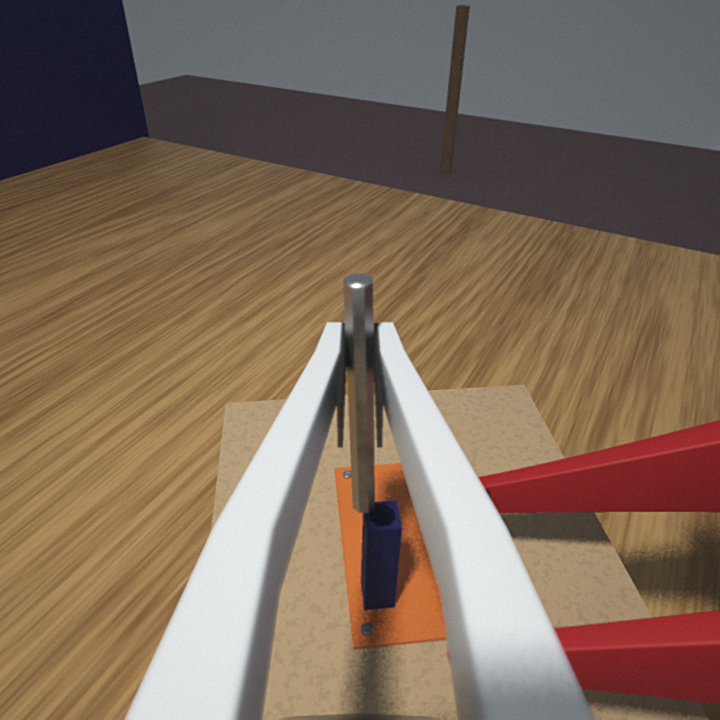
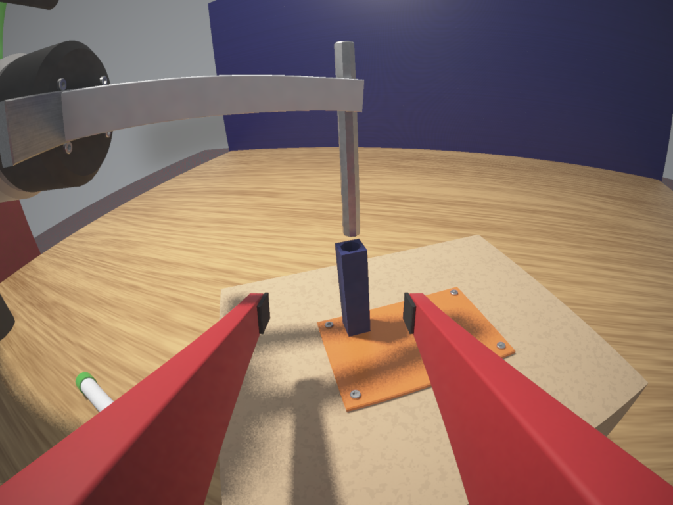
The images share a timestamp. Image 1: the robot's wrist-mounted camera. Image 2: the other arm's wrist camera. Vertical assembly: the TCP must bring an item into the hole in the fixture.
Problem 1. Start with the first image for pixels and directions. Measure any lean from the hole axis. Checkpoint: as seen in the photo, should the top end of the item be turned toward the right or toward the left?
right

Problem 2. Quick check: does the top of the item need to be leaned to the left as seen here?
No.

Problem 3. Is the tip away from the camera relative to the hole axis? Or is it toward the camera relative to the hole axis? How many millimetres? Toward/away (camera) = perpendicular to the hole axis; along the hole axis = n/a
away, 1.3 mm

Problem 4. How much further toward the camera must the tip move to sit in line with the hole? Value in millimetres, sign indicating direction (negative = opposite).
1.3

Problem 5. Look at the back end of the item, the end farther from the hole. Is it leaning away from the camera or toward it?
Away

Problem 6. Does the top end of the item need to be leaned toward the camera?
Yes

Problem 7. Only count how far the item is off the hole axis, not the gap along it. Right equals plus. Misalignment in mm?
-6.1 mm

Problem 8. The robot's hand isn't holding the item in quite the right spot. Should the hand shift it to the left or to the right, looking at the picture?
It should shift it to the right.
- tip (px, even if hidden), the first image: (363, 505)
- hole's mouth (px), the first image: (382, 515)
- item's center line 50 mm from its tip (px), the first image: (360, 378)
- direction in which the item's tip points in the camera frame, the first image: [0.02, 0.83, 0.56]
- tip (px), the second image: (351, 233)
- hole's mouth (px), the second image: (350, 246)
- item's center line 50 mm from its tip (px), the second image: (347, 117)
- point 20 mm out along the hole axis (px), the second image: (347, 202)
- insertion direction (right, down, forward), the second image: [0.09, 0.86, 0.50]
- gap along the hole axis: 2.8 mm
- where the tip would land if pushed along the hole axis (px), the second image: (351, 239)
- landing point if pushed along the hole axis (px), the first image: (363, 510)
